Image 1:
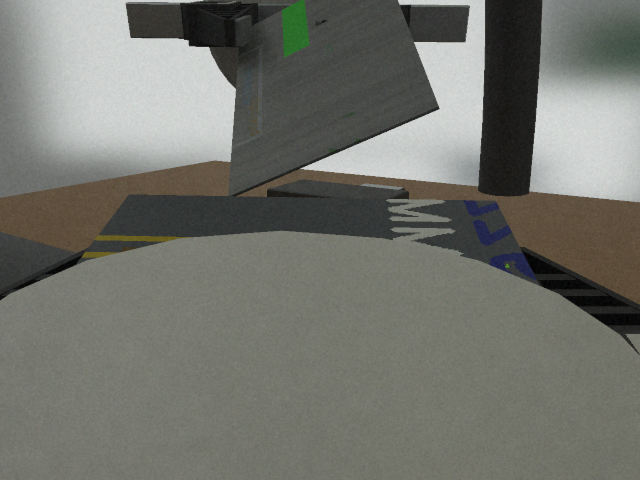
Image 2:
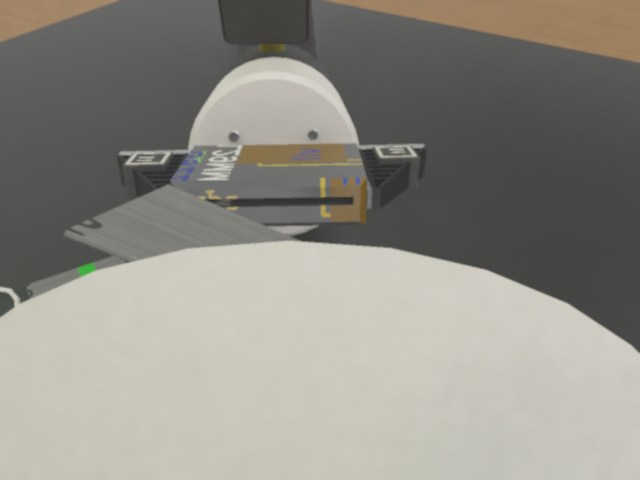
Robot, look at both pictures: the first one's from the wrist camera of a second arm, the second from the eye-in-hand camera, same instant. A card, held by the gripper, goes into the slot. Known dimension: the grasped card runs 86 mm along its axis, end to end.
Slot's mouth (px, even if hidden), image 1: (307, 226)
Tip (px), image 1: (327, 155)
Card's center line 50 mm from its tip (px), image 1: (314, 49)
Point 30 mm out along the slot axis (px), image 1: (314, 164)
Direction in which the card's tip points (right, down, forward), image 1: [0.07, 0.73, -0.68]
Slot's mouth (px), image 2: (271, 202)
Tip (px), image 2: (254, 223)
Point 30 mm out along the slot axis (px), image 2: (265, 240)
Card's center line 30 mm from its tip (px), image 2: (255, 240)
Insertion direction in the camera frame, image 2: [-0.02, -0.43, 0.90]
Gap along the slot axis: 26 mm
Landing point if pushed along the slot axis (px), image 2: (261, 192)
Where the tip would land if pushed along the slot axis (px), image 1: (324, 209)
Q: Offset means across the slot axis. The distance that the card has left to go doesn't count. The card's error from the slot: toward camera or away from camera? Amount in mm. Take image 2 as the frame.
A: Toward camera, 3 mm.
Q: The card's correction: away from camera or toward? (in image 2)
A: Away from the camera.
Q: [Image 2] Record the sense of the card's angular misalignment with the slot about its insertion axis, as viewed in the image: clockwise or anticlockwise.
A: clockwise
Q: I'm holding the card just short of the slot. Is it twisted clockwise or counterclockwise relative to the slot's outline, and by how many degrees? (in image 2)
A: Clockwise, 26 degrees.
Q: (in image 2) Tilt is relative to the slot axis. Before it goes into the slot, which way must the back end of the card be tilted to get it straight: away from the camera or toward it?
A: The back end must be tilted 17° away from the camera.
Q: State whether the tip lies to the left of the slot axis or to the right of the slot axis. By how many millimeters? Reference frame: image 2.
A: Left, 4 mm
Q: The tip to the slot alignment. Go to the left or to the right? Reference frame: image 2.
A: Right
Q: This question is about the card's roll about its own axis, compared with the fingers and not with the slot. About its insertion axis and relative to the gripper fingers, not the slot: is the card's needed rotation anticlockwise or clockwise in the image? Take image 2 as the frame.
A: anticlockwise
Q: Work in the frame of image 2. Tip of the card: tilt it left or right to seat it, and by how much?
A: Right by 2°
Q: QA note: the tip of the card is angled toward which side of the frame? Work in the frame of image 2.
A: Left
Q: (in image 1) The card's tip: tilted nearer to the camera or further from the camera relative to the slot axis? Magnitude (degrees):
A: Further, 15°
